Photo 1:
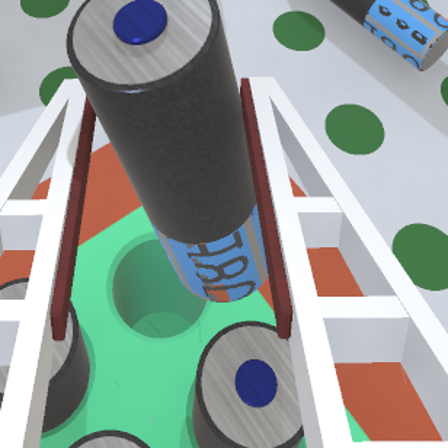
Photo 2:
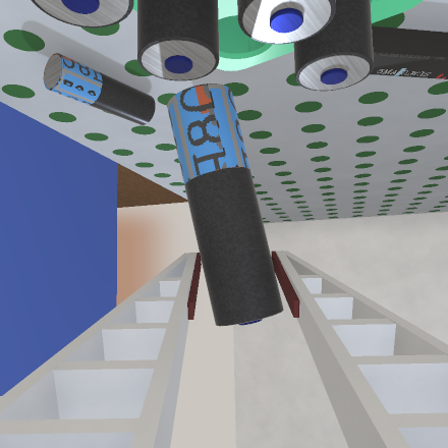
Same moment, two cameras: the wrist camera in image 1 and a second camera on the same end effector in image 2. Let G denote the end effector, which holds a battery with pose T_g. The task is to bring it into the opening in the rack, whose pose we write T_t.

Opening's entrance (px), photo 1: (160, 284)
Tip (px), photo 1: (223, 248)
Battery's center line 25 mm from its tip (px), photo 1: (201, 188)
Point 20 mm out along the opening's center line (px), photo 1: (158, 245)
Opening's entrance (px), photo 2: (238, 39)
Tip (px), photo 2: (199, 99)
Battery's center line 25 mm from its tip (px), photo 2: (216, 175)
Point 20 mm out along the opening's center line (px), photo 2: (240, 98)
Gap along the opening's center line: 20 mm
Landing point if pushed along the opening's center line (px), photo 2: (198, 38)
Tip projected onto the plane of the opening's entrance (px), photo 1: (218, 287)

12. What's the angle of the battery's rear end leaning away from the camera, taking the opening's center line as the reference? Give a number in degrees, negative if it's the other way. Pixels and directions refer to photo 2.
1

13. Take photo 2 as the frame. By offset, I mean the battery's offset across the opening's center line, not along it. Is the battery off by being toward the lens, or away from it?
Toward the lens, 1 mm.

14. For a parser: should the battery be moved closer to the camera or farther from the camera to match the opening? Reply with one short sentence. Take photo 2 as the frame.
It should be moved farther from the camera.

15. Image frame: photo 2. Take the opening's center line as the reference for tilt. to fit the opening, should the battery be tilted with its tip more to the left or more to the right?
right

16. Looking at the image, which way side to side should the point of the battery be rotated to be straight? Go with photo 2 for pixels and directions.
Right

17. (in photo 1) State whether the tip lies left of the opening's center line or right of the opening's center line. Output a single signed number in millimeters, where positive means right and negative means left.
13

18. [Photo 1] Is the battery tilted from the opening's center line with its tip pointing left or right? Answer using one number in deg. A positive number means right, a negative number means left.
12
